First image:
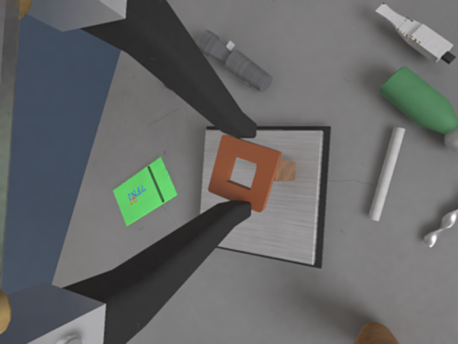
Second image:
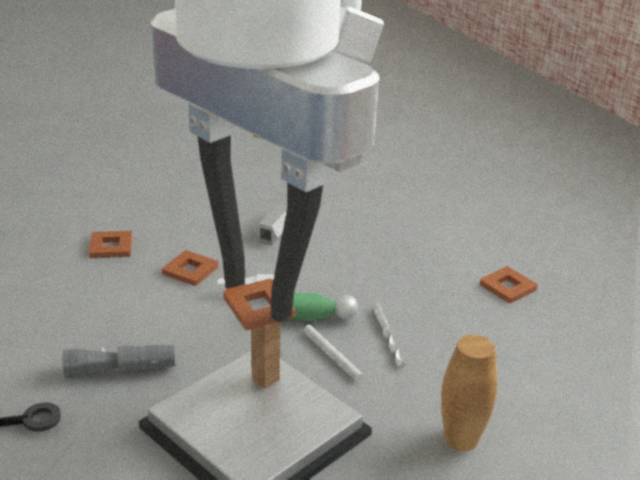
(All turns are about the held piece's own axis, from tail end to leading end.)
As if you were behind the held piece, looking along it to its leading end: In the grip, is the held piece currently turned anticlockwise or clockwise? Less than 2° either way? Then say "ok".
clockwise

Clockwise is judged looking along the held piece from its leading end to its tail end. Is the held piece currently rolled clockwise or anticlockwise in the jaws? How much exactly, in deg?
15° anticlockwise
